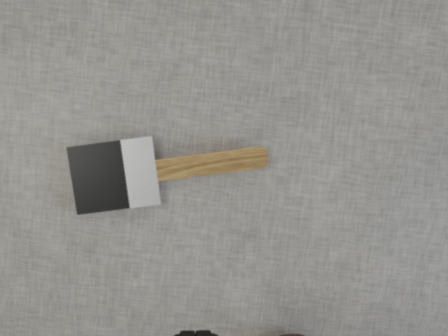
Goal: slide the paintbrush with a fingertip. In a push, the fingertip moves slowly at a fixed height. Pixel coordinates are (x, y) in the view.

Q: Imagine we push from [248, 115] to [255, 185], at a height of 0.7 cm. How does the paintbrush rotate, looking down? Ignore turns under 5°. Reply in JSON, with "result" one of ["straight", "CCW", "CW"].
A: {"result": "CW"}
